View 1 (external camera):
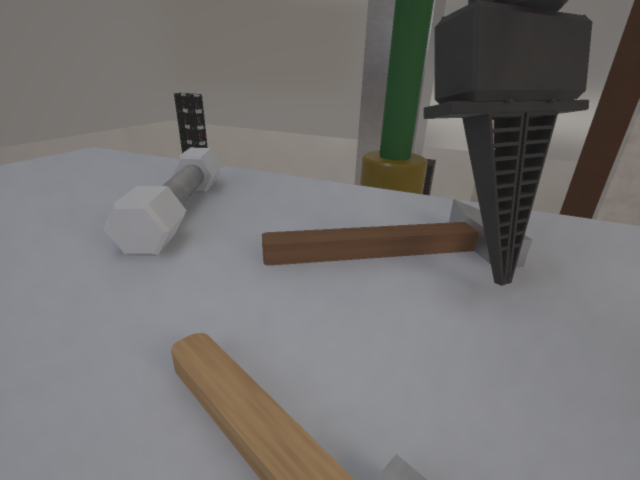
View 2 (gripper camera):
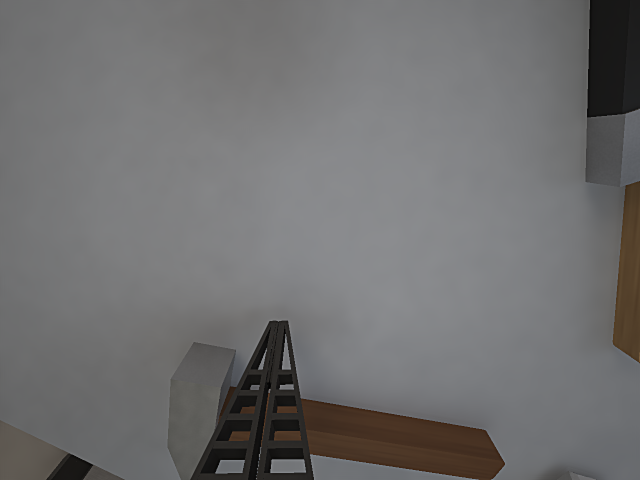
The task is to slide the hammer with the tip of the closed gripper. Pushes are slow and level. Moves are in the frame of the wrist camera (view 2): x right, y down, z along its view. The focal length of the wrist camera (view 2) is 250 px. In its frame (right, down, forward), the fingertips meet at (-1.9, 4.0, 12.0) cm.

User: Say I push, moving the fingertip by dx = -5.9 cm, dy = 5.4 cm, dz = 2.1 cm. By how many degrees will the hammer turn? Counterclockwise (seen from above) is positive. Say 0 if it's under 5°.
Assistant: 41

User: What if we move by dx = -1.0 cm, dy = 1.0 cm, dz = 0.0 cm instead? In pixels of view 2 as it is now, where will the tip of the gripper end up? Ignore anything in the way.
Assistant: (257, 344)

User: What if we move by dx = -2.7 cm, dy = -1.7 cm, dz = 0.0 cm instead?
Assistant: (223, 287)
